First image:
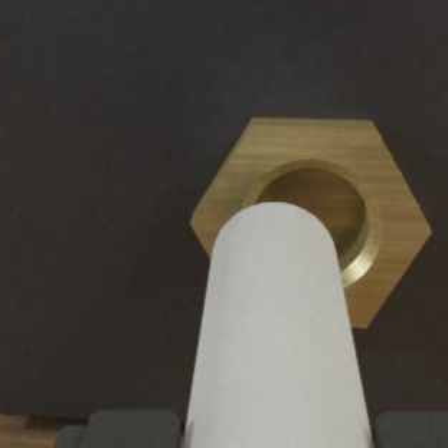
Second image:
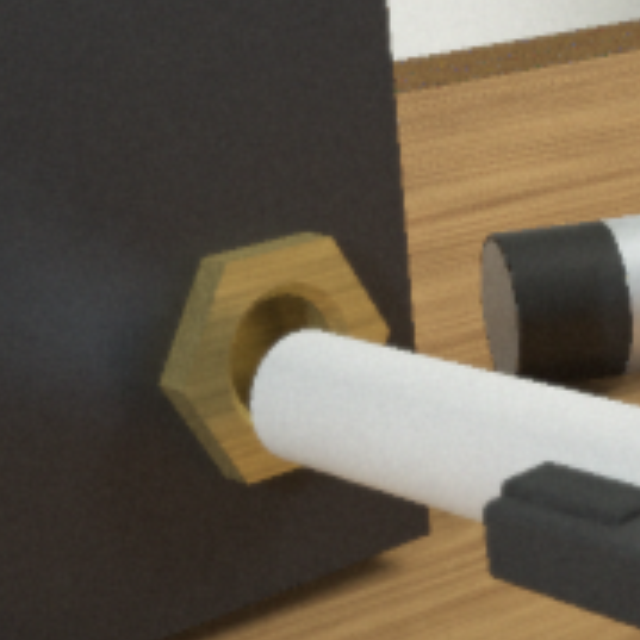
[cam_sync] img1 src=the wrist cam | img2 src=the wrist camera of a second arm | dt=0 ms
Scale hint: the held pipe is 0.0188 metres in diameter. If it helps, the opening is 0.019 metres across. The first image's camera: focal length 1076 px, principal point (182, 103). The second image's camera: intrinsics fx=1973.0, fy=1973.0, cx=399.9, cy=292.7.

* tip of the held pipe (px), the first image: (274, 261)
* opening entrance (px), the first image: (310, 228)
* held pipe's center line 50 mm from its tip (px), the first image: (277, 421)
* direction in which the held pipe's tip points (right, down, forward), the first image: [0.08, -0.19, 0.98]
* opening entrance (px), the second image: (290, 359)
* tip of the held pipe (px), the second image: (304, 395)
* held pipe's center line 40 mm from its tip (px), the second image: (499, 450)
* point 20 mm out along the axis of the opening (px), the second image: (377, 382)
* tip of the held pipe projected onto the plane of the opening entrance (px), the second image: (260, 383)
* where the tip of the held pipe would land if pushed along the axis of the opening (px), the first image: (273, 240)
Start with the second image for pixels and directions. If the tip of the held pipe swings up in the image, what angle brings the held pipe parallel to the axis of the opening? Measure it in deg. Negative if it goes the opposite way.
0
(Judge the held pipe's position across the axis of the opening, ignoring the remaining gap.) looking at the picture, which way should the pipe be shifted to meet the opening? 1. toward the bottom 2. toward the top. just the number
2
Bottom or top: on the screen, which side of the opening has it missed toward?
bottom
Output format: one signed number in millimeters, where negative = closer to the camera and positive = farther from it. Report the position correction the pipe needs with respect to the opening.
4
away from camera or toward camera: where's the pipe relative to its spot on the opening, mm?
toward camera, 4 mm
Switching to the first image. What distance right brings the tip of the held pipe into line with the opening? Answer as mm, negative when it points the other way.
6
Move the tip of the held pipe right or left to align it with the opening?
right
